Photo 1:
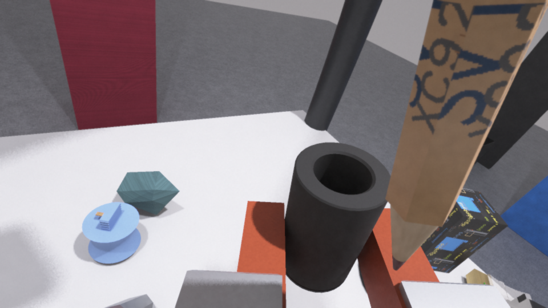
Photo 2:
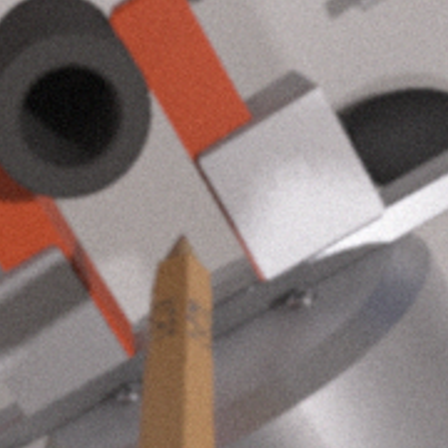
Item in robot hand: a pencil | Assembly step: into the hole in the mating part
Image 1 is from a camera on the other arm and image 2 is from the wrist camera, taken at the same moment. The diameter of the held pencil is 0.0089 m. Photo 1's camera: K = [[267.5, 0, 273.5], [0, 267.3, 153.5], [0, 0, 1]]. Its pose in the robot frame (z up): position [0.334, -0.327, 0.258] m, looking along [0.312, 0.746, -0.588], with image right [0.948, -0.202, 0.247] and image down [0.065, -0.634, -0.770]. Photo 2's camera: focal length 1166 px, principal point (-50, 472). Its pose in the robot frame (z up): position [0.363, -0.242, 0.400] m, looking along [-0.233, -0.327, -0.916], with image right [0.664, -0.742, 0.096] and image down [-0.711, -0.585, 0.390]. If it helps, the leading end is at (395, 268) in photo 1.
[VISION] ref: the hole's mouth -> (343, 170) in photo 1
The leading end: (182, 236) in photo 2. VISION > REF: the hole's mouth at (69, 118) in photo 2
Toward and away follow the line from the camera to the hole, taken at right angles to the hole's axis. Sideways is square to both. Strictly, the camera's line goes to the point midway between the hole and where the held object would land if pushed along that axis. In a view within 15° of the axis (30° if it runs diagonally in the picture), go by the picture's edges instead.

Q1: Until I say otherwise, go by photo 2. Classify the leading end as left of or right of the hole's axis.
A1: Right
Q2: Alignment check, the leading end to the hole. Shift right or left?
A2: Left
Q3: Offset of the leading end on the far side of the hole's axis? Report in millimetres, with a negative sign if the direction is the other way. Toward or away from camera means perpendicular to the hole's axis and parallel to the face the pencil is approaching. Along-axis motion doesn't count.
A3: 25
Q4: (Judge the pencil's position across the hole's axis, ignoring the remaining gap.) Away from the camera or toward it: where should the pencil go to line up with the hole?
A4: Toward it
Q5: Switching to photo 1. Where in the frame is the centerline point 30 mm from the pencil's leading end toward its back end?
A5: (445, 126)
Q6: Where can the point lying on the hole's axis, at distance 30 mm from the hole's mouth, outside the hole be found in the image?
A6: (383, 53)
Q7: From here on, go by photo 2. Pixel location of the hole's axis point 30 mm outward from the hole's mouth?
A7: (86, 174)
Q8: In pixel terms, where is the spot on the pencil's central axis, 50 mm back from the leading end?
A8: (176, 388)
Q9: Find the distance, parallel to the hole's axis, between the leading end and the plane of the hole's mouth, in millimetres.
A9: 0 mm
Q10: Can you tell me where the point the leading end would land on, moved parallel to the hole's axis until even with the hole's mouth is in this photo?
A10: (181, 236)
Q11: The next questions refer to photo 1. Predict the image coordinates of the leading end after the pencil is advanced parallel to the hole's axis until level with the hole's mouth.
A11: (395, 268)
